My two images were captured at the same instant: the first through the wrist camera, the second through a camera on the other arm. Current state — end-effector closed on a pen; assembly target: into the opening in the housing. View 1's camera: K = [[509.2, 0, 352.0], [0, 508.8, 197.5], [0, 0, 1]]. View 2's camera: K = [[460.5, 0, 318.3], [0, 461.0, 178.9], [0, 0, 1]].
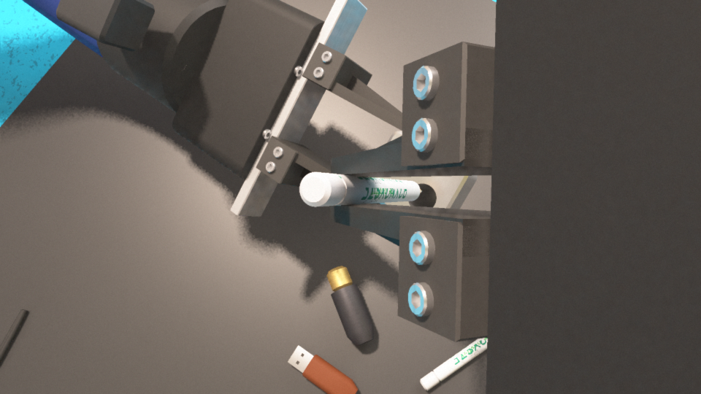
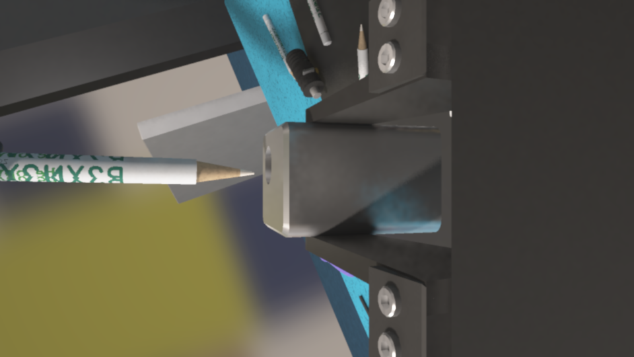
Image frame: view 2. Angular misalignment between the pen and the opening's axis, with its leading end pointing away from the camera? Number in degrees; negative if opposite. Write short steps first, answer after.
If it were straight, the pen would be seen about 82° from end-on
It's seen about 80° from end-on
Its back end leans 82 - 80 = 2° nearer to the camera, so its leading end points further from the camera
Final answer: 2

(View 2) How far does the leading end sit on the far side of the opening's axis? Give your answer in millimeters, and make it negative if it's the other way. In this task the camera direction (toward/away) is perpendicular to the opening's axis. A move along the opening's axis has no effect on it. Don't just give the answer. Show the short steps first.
Leading end at (253, 173), opening at (268, 165)
Gap along the axis ≈ 4.6 mm
Pushed straight in, it lands at (268, 173)
Its miss has a component of 0.7 px nearer to the camera
Scale that way ≈ 0.54 px/mm
Offset = 0.7 / 0.54 = 1.3 mm
Final answer: -1.3

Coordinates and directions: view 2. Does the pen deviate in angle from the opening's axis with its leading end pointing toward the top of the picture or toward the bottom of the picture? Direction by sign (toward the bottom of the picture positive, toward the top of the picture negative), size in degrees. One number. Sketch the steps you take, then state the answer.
Leading end at (253, 173)
50 mm back along its center line: (73, 168)
If it were straight, that would be at (75, 172)
The difference has a component of 4.0 px toward the top of the picture
At about 3.6 px/mm, that's 4.0 / 3.6 = 1.1 mm
Its back end leans asin(1.1 / 50) = 1° that way, so its leading end points toward the bottom of the picture
Final answer: 1

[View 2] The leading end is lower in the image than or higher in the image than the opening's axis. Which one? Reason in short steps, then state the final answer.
Leading end at (253, 173), opening at (268, 165)
Gap along the axis ≈ 4.6 mm
Pushed straight in, it lands at (268, 173)
Its miss has a component of 7.8 px toward the bottom of the picture
Scale that way ≈ 3.19 px/mm
Offset = 7.8 / 3.19 = 2.4 mm
Final answer: lower
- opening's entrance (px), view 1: (422, 197)
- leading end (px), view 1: (420, 191)
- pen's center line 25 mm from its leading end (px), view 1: (405, 191)
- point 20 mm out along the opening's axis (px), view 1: (412, 198)
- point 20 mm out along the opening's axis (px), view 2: (202, 164)
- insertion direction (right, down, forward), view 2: [0.96, 0.00, 0.28]
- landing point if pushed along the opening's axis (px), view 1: (422, 191)

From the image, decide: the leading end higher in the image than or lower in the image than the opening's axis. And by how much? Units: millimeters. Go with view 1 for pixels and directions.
higher, 2.7 mm

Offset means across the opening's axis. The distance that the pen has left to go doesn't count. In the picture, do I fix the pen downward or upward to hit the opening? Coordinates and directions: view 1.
Fix it downward in the picture.
